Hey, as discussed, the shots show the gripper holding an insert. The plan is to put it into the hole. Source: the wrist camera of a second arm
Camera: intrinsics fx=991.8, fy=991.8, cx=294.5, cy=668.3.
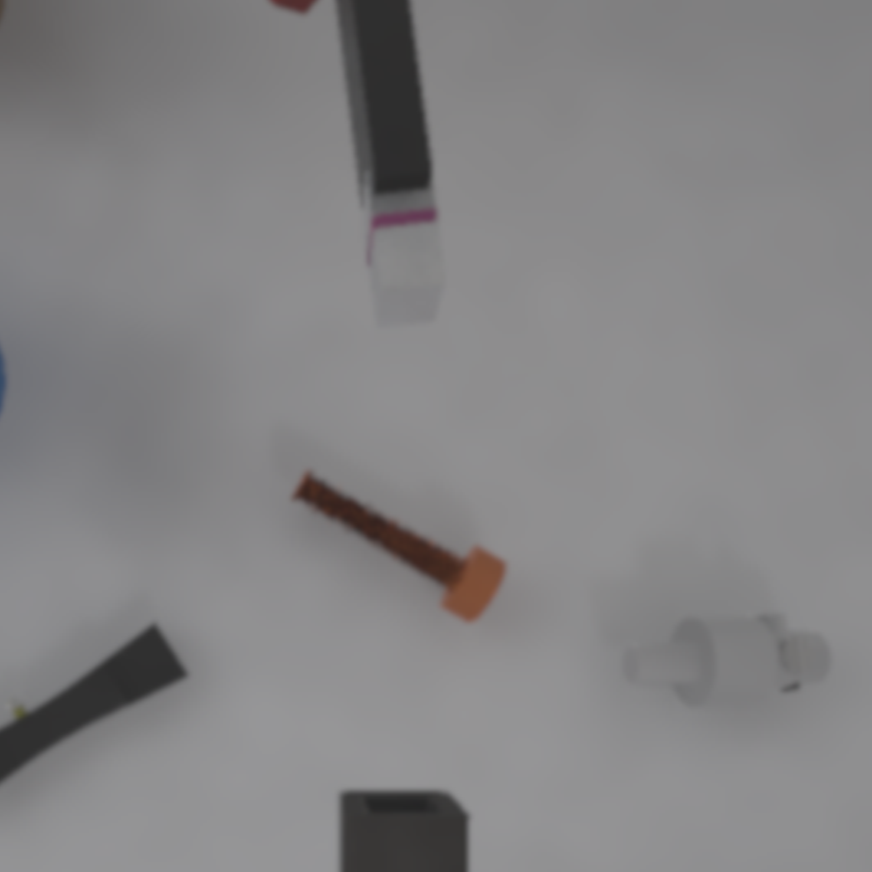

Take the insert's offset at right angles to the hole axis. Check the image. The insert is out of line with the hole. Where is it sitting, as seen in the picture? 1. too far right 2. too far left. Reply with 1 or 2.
1
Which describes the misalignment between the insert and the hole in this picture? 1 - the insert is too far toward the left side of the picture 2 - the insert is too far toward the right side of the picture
2
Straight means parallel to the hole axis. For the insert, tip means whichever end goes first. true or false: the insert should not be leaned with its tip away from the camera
false
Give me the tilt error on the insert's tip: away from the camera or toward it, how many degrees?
Toward the camera, 8°
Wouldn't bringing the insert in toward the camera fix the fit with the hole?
No
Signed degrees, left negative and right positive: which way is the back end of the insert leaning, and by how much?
-7°
